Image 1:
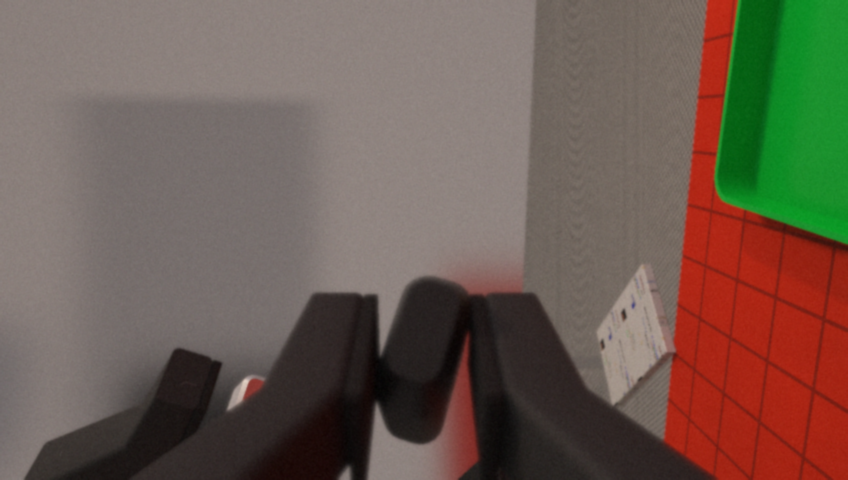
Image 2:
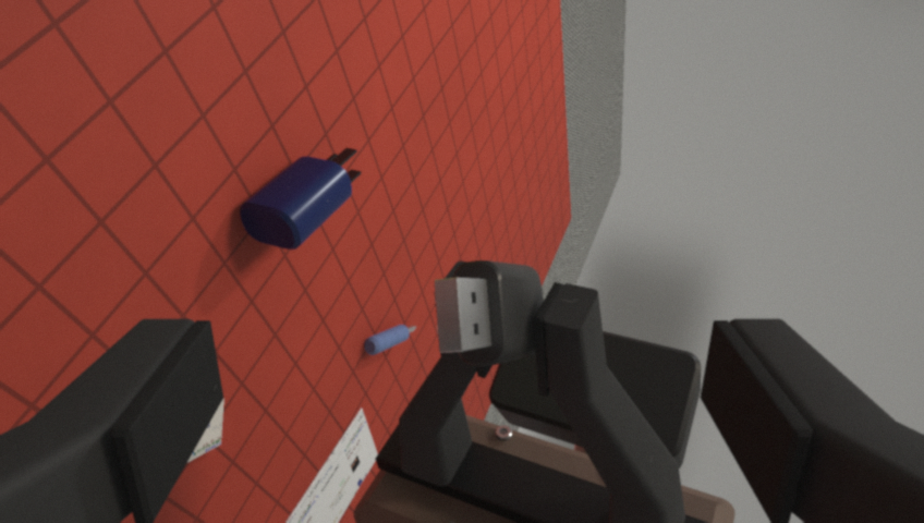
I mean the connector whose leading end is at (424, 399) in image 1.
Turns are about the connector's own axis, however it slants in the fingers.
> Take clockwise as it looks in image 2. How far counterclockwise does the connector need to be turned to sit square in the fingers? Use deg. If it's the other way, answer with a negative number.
-17
